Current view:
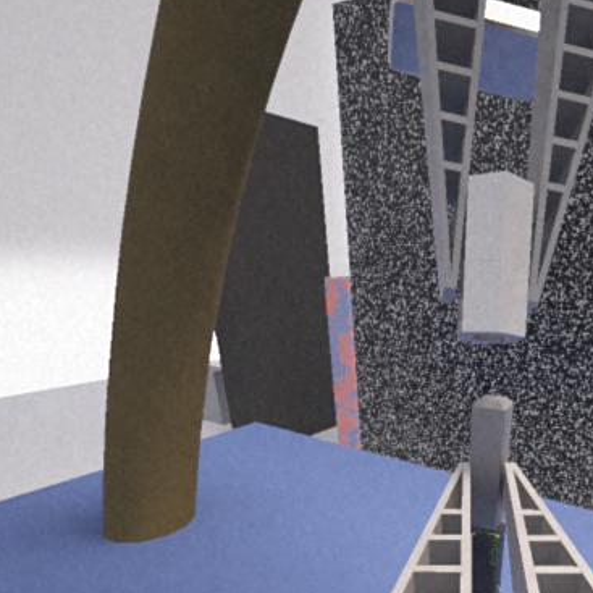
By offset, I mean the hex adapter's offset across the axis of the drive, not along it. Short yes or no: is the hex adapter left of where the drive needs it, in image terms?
Yes
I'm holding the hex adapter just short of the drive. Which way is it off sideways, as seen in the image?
Left.
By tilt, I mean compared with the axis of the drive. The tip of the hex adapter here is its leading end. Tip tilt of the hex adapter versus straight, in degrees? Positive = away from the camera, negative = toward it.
-15°
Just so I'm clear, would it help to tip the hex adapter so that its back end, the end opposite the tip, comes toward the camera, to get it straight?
Yes
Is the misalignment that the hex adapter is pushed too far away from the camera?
Yes
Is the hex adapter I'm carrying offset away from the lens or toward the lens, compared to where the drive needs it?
It's offset away from the lens.
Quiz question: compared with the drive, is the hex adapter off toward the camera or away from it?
Away from it
